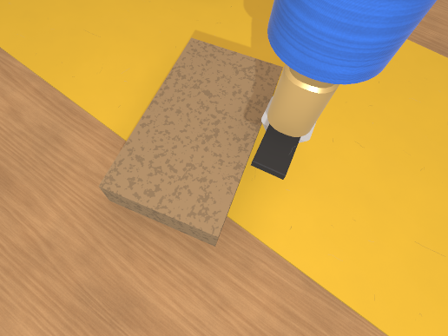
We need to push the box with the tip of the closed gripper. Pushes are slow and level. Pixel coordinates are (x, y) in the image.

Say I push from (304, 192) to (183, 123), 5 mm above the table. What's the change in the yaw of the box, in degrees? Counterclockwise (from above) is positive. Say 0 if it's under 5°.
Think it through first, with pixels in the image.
In the image, it goes mostly left.
The center of mass is at (201, 129). Projected to the push's height, it's at (201, 136).
The push's line passes through the center of mass.
Pushing left, through the center of mass, slides it with almost no turn.
Answer: 0
